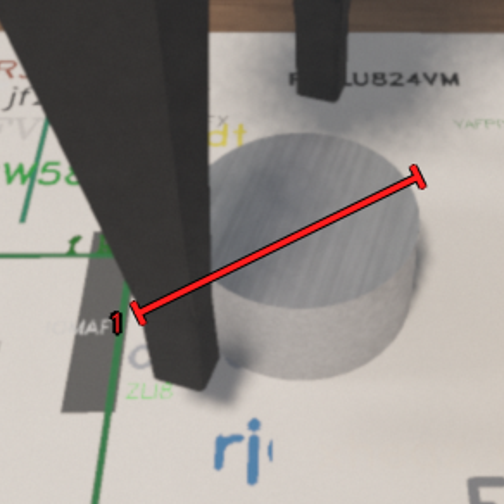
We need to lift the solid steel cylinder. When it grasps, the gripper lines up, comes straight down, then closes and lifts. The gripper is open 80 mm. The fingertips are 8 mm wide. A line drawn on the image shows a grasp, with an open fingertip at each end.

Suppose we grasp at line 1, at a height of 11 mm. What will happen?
It's held firmly, and lifts cleanly.
